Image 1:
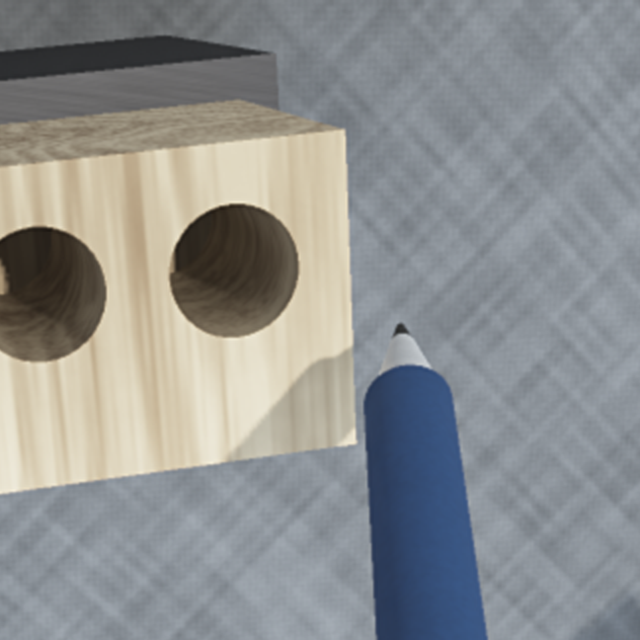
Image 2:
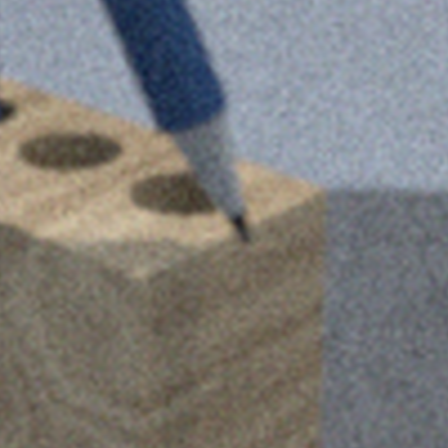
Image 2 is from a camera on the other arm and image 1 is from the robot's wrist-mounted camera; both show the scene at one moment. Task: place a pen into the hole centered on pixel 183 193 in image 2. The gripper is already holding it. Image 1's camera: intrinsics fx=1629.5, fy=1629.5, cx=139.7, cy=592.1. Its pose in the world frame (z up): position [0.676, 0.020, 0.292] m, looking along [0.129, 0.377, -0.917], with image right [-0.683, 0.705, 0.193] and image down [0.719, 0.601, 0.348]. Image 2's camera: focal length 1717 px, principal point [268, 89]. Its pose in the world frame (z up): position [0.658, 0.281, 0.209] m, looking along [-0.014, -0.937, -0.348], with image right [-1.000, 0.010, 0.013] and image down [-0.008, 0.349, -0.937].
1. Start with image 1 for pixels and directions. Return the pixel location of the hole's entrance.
[234, 271]
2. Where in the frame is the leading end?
[400, 326]
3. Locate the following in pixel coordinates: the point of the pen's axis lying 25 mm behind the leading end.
[411, 439]
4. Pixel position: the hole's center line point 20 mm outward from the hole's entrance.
[284, 305]
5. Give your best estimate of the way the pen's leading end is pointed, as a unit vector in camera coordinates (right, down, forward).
[0.08, -0.58, 0.81]
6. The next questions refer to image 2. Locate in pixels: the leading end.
[247, 242]
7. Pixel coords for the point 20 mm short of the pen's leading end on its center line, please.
[185, 99]
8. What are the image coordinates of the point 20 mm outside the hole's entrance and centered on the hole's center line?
[182, 50]
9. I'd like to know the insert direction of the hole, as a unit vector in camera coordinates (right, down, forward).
[-0.01, 0.94, 0.35]
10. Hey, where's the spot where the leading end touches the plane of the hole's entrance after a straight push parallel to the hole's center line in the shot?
[247, 254]
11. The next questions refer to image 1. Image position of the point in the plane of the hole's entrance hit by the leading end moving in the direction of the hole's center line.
[395, 323]
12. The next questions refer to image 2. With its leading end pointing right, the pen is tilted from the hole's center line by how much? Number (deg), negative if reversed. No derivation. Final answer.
22
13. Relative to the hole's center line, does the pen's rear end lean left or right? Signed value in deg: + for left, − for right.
22
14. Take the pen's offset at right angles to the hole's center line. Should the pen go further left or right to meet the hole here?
left
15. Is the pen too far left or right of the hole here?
right
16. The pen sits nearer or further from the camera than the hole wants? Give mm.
Nearer, 18.4 mm.
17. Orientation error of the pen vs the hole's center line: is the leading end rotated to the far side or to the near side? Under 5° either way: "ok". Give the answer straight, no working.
ok
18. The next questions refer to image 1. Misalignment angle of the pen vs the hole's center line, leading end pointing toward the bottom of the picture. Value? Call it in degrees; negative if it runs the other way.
-15
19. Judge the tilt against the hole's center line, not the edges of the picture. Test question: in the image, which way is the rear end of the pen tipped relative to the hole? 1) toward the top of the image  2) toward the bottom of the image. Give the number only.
2
